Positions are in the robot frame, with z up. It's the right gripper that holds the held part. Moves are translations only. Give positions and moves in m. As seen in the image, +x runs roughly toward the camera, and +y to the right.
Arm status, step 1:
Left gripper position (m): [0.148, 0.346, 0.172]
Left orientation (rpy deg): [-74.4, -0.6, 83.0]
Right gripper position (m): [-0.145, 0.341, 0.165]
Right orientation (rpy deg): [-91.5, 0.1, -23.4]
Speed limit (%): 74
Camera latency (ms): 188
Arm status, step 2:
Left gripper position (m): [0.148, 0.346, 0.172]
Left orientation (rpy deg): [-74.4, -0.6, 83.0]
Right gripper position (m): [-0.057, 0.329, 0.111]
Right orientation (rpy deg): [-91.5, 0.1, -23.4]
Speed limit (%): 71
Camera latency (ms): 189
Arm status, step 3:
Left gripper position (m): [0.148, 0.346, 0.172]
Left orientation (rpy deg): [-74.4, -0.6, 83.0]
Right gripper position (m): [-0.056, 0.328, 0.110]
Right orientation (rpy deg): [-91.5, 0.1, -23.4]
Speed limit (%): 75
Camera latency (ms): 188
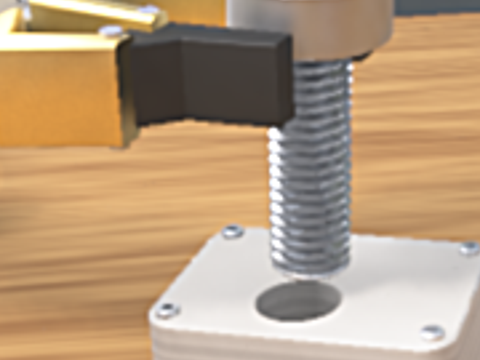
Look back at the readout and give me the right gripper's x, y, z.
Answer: [-0.056, 0.328, 0.110]
